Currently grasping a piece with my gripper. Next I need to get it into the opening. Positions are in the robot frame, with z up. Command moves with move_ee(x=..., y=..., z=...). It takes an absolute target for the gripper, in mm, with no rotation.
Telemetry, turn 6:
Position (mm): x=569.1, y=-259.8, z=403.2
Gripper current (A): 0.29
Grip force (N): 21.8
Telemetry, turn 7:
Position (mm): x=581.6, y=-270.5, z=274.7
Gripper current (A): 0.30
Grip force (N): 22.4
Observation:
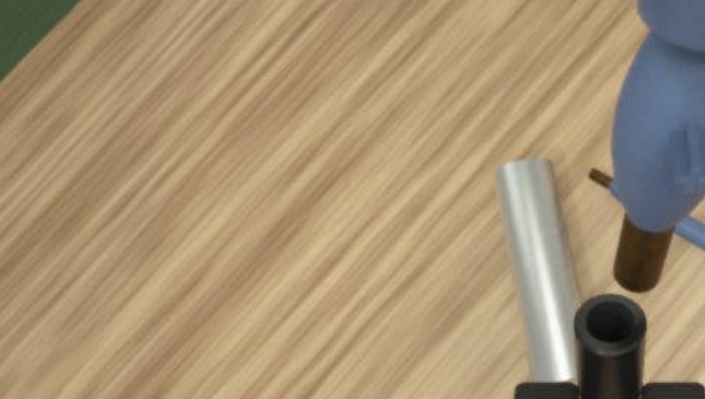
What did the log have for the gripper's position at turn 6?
x=569.1, y=-259.8, z=403.2
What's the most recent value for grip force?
22.4 N
